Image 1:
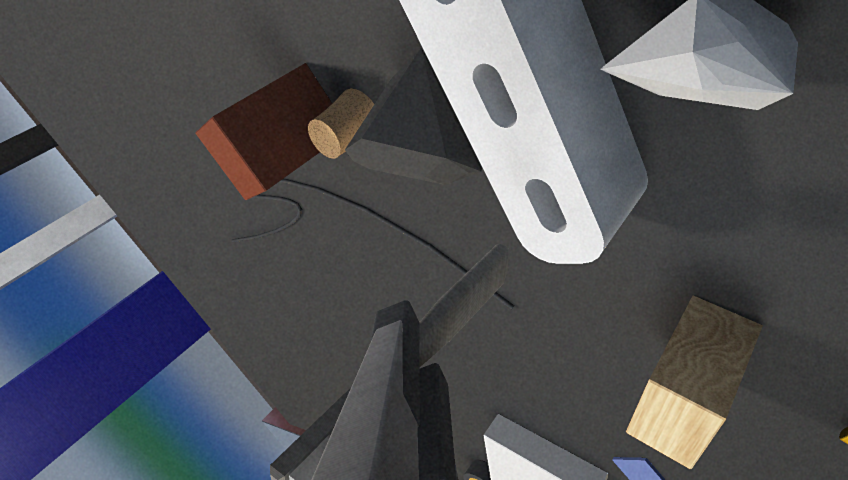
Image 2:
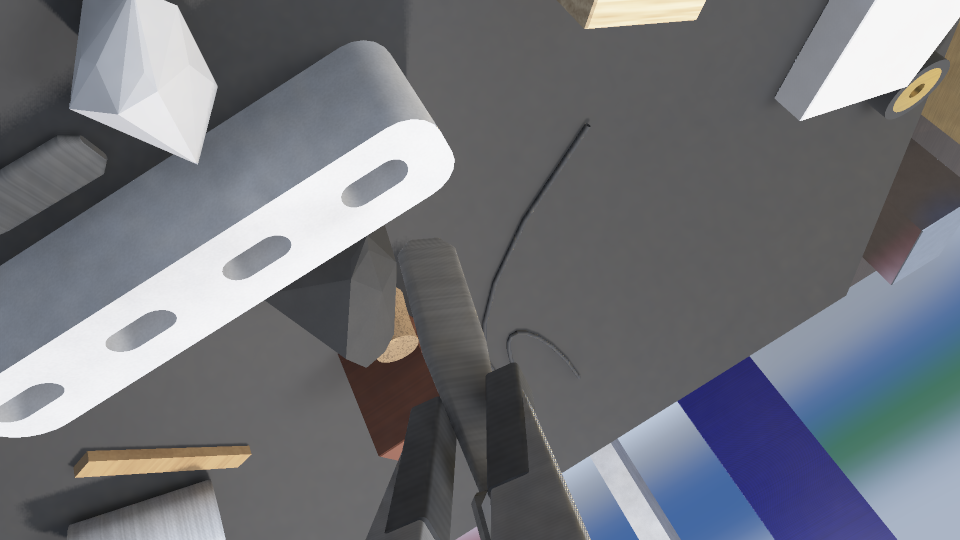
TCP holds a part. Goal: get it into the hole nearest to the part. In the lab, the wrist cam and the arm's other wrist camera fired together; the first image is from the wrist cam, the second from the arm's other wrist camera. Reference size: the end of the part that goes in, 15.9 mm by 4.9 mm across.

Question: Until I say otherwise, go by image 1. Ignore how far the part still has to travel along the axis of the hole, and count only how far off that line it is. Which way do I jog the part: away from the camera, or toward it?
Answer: toward

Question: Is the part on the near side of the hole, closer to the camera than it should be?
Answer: No

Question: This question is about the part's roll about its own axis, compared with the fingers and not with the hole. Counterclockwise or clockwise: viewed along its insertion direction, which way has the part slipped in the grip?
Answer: It has slipped clockwise in the grip.

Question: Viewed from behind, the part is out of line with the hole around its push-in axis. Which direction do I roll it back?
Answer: Counterclockwise

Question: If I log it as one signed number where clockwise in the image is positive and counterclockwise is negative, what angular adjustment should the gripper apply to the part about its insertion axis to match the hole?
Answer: -30°

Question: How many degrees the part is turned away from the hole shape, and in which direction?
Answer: 30° clockwise

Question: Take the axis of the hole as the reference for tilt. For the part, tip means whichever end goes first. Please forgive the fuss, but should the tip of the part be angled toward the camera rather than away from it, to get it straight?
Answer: Yes
